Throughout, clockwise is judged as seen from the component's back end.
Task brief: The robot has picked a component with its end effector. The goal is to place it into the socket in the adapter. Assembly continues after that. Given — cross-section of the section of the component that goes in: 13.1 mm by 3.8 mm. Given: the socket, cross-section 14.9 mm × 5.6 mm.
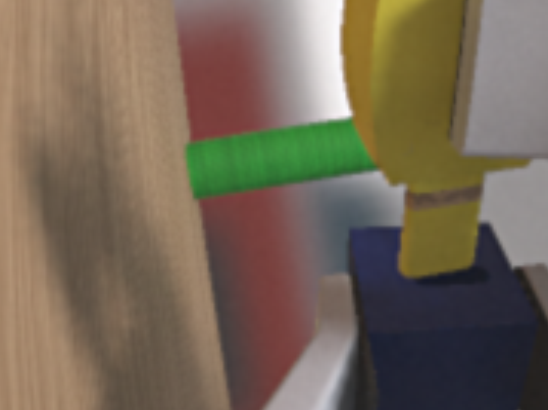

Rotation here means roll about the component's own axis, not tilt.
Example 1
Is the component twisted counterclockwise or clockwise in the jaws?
Counterclockwise
